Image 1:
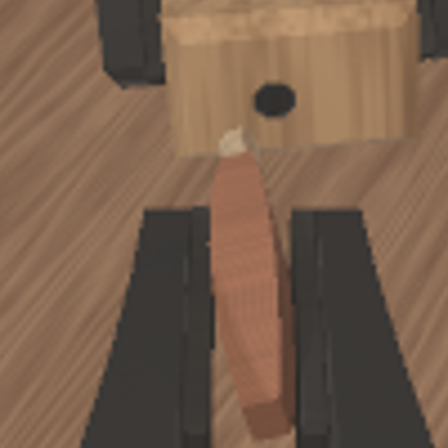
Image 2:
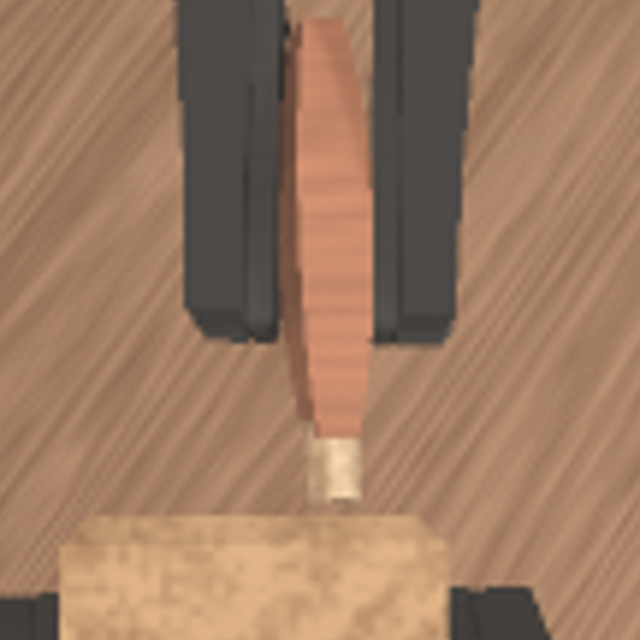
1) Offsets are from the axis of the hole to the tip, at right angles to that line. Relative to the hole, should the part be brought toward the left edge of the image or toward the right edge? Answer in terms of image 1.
It should be brought toward the right edge.
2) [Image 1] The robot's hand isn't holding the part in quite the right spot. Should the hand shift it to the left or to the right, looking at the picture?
It should shift it to the right.
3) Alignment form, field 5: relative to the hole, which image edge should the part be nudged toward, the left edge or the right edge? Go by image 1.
Right edge
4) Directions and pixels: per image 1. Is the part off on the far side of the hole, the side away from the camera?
Yes
